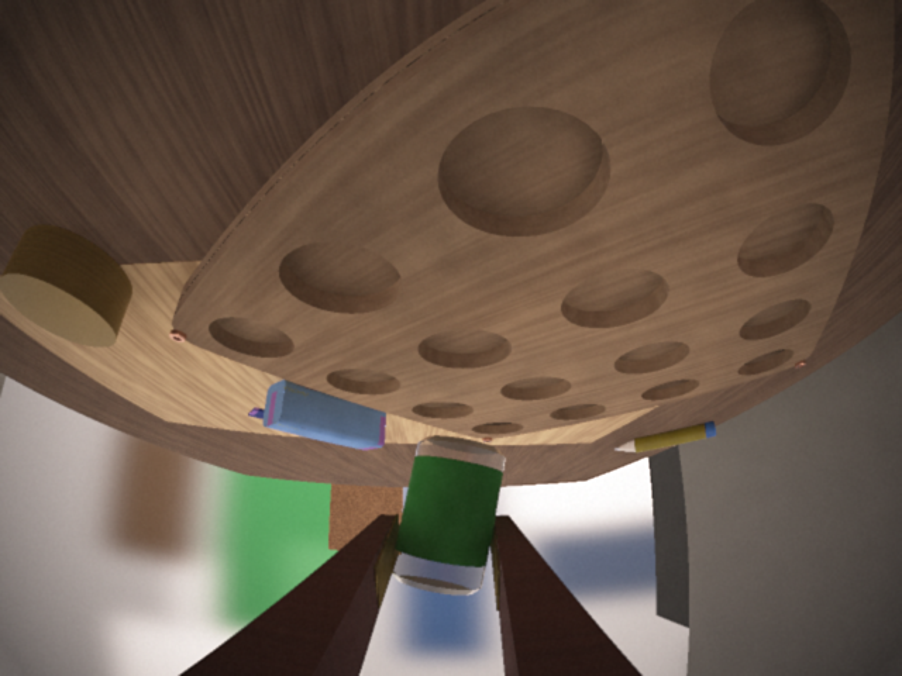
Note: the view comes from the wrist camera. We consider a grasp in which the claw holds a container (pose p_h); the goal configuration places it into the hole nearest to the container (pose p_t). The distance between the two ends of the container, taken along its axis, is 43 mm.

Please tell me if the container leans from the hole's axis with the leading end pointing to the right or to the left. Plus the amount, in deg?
11° right
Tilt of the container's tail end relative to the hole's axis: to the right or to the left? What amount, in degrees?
11° left
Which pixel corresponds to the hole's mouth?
[464, 351]
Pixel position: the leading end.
[462, 445]
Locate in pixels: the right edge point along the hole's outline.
[511, 350]
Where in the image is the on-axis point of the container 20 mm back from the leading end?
[450, 510]
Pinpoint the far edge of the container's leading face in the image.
[462, 451]
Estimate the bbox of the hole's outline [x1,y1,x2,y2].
[417, 329, 511, 368]
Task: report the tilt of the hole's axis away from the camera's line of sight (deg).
66
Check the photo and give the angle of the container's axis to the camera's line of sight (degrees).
80
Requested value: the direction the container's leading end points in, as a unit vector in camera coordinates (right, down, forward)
[0.19, -0.88, 0.43]
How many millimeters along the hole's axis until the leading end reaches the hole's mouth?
31.7 mm
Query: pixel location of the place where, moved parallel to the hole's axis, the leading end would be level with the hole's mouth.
[461, 350]
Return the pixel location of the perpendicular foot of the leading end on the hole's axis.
[466, 446]
